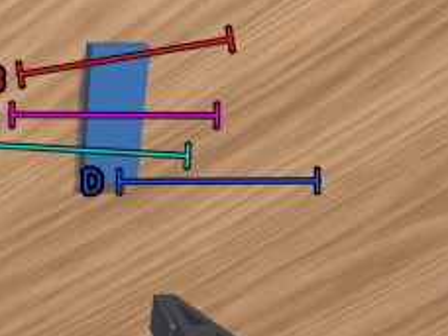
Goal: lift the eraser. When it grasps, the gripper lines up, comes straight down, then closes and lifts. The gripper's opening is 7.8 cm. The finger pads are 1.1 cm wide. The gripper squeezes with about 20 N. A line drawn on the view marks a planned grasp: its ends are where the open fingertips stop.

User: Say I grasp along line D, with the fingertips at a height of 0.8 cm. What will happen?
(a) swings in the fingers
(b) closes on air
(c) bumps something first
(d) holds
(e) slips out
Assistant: c
